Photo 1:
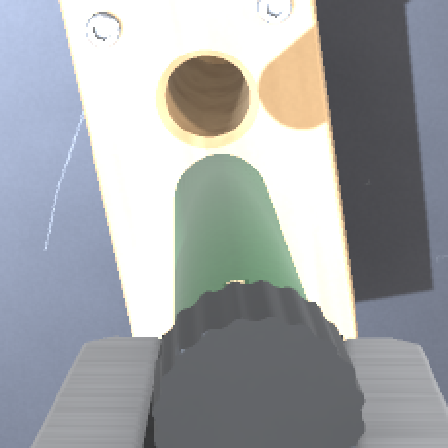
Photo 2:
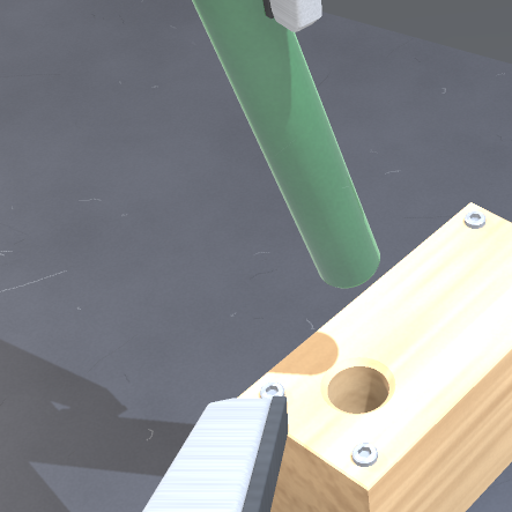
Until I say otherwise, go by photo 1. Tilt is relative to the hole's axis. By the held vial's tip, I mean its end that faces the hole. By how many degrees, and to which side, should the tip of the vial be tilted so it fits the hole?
3° to the right
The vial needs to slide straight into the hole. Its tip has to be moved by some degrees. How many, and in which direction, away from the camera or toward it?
13 degrees, toward the camera.
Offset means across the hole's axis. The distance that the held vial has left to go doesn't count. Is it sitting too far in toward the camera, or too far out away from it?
Too far out away from it
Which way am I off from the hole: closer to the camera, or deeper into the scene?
Deeper into the scene.
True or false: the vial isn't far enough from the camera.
False
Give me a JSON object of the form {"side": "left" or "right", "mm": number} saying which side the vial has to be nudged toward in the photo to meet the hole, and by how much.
{"side": "left", "mm": 3.5}
